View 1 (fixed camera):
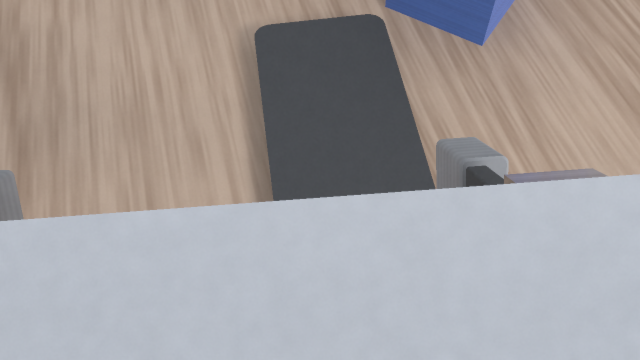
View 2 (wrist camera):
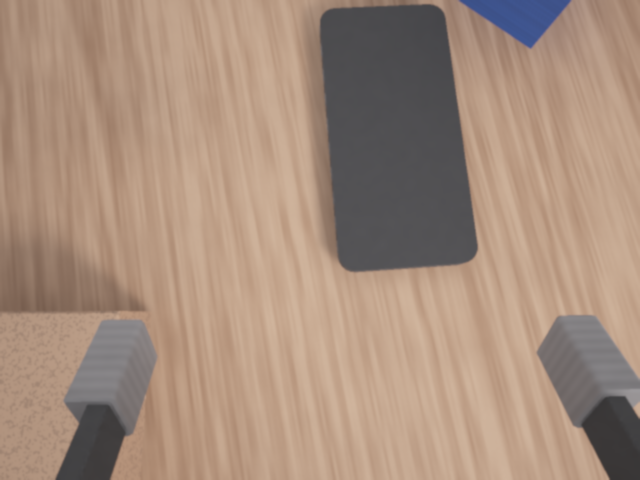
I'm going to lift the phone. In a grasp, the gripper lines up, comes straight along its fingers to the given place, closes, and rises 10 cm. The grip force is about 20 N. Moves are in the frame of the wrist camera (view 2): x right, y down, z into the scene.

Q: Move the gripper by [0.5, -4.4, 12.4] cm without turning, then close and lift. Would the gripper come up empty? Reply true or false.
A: true

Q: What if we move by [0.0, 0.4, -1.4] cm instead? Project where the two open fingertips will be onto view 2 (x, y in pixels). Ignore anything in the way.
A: [121, 377] and [583, 371]

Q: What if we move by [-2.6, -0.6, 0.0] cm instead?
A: [36, 313] and [432, 309]
